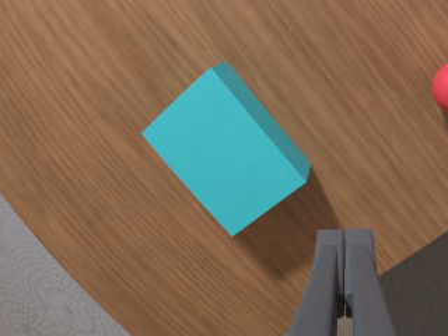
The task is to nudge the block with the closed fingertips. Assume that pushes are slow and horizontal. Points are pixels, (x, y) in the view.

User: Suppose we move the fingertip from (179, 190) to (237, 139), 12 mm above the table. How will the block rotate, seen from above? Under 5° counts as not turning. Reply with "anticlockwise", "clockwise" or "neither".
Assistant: neither
